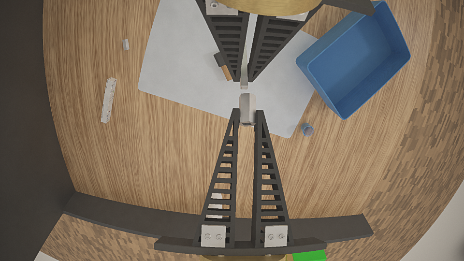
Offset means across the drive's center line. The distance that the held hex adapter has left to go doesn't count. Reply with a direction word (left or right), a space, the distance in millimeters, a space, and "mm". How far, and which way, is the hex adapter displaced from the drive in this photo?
right 2.5 mm
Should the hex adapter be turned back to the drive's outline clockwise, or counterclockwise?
clockwise
